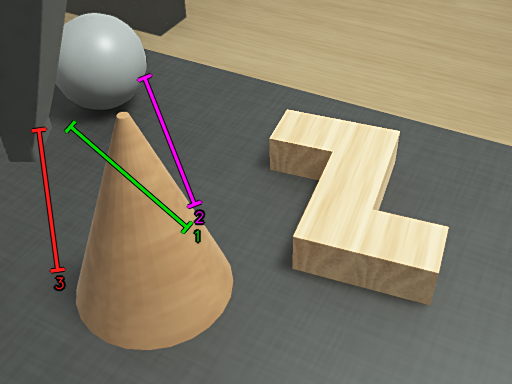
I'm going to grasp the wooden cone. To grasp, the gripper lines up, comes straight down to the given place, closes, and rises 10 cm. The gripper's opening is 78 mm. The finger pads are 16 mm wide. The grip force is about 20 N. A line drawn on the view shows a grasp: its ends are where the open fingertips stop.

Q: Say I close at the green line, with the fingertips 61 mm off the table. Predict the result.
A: It's held firmly, and lifts cleanly.
